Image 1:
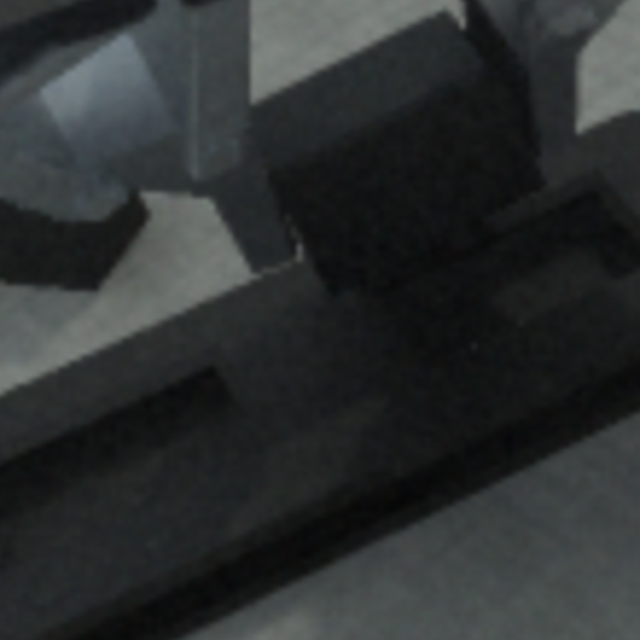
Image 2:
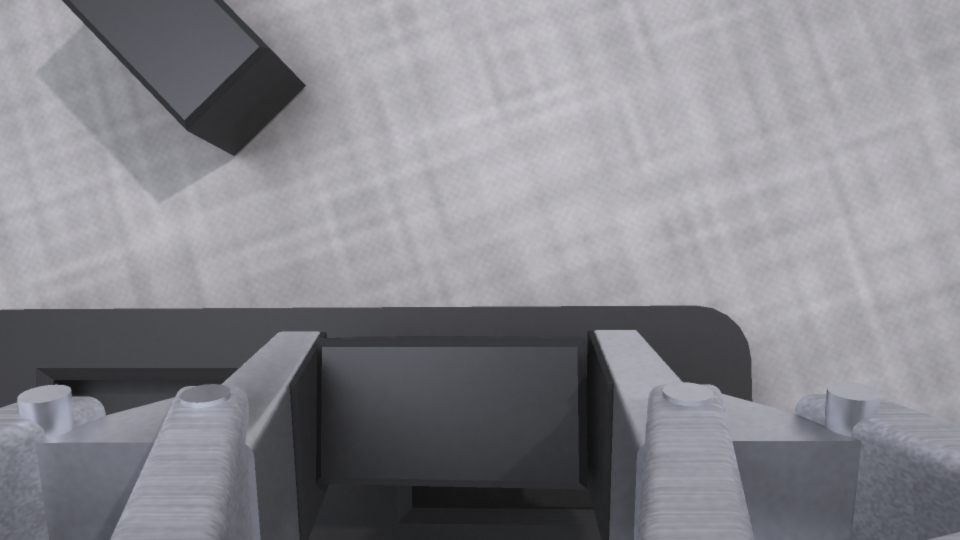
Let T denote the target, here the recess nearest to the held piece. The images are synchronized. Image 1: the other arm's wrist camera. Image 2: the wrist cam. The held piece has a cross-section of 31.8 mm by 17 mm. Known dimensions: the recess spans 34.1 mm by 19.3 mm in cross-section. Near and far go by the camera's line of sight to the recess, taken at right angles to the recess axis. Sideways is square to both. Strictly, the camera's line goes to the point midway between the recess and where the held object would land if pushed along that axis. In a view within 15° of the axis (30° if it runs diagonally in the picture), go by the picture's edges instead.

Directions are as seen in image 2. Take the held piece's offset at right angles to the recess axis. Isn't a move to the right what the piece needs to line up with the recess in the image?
Yes
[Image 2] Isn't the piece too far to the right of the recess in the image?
No
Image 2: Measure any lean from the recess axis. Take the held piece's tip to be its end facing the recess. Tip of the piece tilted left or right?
Right
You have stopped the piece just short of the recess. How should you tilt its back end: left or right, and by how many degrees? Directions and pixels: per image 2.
Right, 4°
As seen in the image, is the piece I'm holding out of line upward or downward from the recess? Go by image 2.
upward
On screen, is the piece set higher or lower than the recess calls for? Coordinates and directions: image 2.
higher
